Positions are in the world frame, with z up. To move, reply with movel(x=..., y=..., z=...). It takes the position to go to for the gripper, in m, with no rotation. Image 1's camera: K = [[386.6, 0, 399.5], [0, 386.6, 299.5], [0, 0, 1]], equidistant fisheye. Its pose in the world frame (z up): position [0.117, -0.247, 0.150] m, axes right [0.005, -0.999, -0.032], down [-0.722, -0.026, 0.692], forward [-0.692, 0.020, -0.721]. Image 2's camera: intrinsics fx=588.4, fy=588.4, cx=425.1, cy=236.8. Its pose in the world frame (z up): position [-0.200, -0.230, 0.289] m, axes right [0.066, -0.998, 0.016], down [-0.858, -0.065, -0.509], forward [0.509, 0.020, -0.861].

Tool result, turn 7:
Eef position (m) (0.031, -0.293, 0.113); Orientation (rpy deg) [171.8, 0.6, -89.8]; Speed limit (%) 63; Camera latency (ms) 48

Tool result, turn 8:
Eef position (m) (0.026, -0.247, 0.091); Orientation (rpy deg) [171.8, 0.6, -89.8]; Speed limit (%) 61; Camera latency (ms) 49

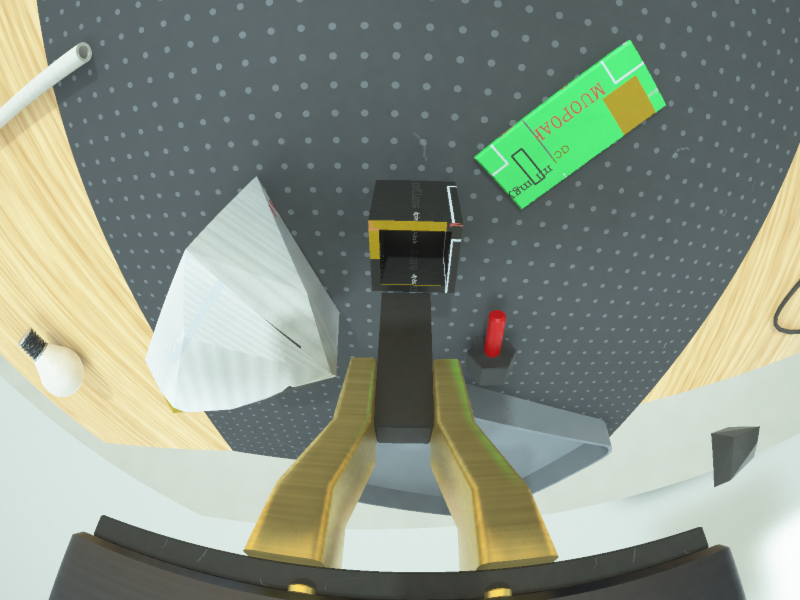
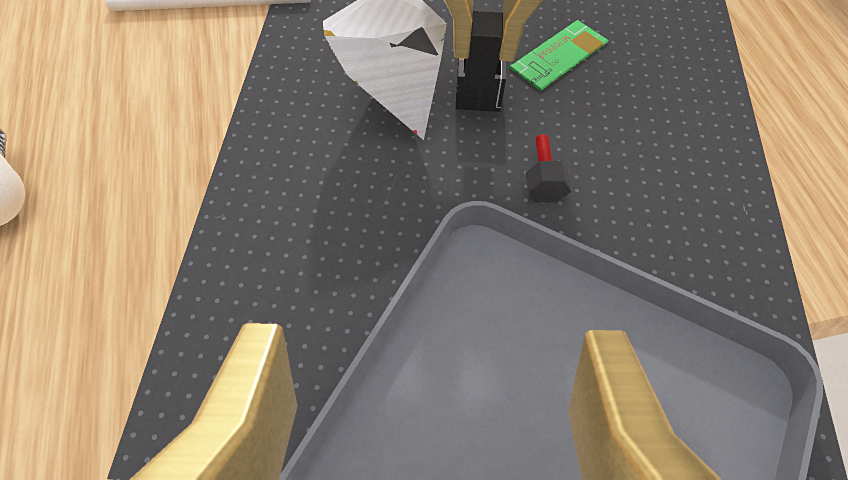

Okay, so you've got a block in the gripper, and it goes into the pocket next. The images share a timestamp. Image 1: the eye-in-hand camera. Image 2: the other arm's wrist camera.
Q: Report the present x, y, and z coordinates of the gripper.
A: (0.026, -0.247, 0.091)

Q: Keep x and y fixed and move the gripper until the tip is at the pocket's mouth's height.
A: movel(x=0.026, y=-0.247, z=0.089)

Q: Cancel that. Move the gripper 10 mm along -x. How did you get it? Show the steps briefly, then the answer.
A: Now at (0.026, -0.247, 0.091)
Move by (-0.010, 0.000, 0.000)
x: 0.026 - 0.010 = 0.016
y: -0.247 + 0.000 = -0.247
z: 0.091 + 0.000 = 0.091
Final answer: movel(x=0.016, y=-0.247, z=0.091)
